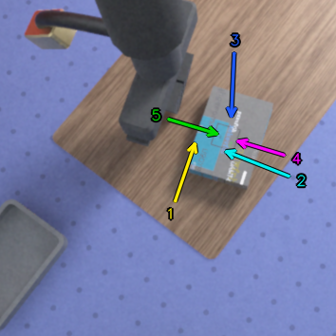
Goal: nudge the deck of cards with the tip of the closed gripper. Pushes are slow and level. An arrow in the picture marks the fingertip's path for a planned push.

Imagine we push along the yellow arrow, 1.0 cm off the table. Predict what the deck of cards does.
It slides, and turns clockwise by about 20° (seen from above).

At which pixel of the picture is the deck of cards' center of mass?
(230, 137)

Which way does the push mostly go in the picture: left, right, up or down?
up
